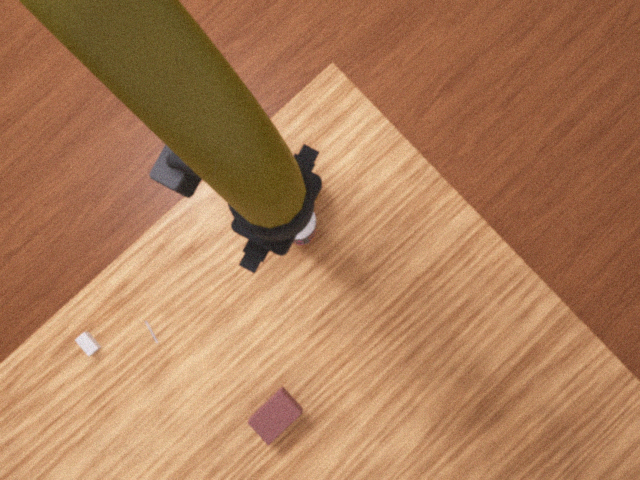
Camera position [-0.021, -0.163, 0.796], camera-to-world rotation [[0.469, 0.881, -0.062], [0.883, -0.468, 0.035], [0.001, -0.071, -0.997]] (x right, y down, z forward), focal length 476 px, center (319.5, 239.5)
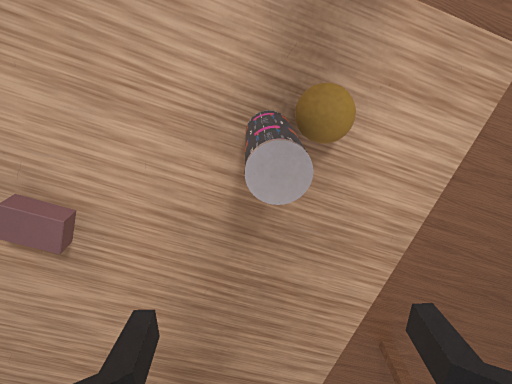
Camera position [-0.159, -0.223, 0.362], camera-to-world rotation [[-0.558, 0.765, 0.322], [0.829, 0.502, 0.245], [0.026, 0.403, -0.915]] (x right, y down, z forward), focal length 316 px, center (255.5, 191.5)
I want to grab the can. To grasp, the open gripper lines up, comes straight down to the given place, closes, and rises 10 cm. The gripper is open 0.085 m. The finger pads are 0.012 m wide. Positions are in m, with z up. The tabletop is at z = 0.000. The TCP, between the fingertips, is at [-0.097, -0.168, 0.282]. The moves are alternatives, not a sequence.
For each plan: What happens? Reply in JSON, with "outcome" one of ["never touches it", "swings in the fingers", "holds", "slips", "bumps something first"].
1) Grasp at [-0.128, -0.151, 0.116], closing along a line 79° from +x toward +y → {"outcome": "slips"}
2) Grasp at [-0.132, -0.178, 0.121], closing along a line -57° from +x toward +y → {"outcome": "never touches it"}
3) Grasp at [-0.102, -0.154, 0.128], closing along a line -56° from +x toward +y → {"outcome": "holds"}
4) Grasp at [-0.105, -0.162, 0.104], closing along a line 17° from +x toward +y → {"outcome": "holds"}
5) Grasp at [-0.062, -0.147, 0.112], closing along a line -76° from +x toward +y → {"outcome": "never touches it"}
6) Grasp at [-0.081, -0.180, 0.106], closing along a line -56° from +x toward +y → {"outcome": "bumps something first"}
